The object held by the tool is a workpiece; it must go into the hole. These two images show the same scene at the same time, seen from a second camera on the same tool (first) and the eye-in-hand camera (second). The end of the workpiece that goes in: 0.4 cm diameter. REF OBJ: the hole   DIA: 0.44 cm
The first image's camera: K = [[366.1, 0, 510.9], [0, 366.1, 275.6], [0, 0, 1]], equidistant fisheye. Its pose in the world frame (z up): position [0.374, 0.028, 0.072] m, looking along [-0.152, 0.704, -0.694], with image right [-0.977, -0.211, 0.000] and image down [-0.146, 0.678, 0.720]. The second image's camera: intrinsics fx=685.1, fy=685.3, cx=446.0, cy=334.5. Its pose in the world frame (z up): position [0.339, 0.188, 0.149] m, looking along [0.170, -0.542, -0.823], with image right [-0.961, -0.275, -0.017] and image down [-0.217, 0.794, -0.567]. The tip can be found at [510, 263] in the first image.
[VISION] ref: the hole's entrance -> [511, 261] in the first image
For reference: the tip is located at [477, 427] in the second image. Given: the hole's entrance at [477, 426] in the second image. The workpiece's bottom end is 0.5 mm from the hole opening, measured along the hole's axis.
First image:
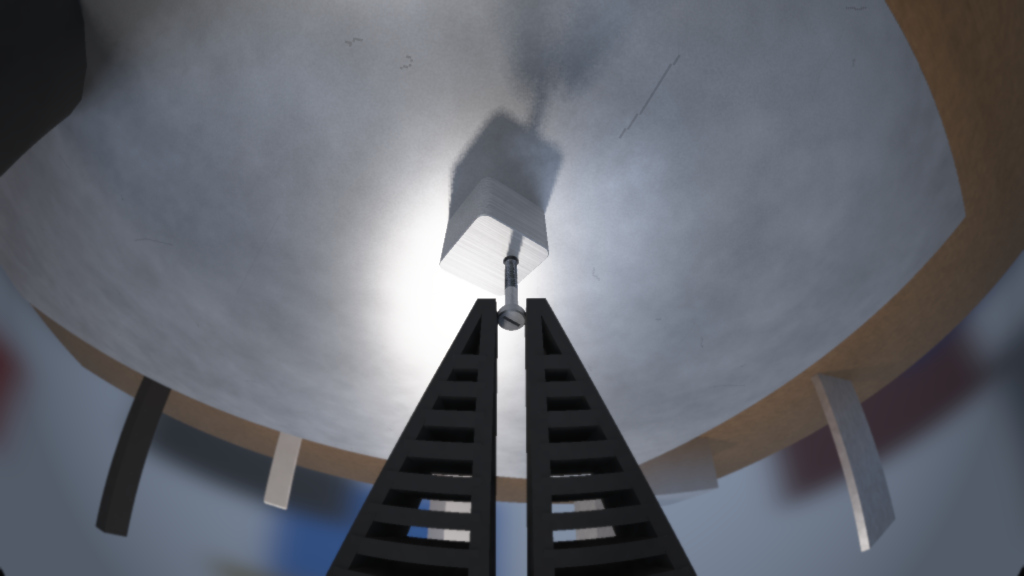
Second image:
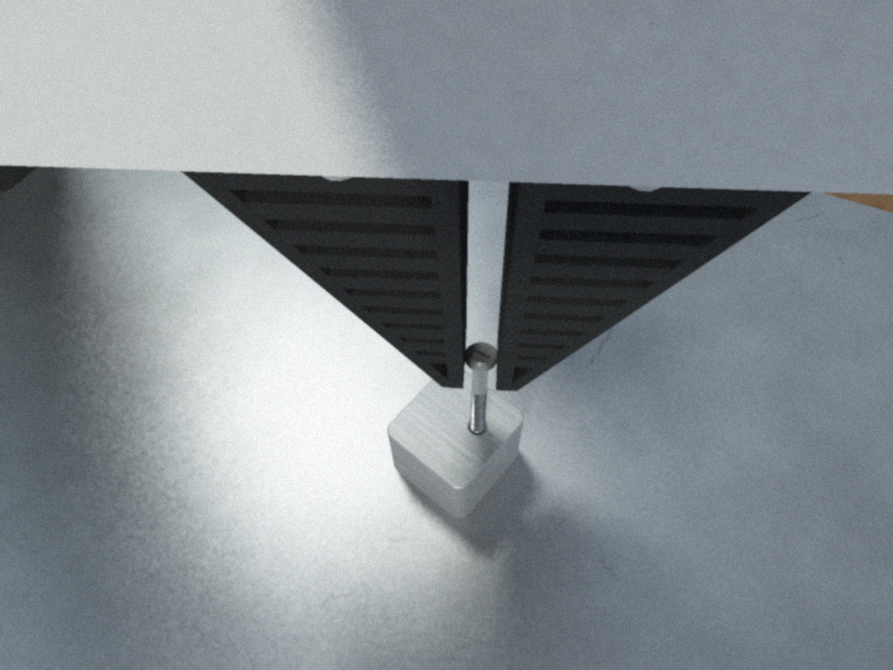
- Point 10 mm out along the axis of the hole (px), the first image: [510, 284]
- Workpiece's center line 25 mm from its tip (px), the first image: [511, 314]
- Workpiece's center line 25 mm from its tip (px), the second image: [480, 360]
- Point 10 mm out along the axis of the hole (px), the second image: [478, 407]
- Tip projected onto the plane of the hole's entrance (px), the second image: [477, 428]
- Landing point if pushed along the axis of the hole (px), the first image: [510, 262]
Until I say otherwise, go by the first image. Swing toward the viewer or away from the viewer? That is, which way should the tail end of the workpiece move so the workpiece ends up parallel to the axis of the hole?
Away
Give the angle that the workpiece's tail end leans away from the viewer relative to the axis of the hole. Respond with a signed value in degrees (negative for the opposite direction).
-12
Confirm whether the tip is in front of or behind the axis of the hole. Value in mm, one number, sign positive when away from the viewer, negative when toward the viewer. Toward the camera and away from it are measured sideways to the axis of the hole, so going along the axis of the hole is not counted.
0.6
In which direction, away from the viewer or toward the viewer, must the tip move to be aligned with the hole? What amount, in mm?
Toward, 0.6 mm
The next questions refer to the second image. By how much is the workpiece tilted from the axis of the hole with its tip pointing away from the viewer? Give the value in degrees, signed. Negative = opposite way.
-12
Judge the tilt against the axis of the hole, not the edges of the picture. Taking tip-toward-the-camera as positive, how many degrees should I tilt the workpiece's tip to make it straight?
-12 degrees
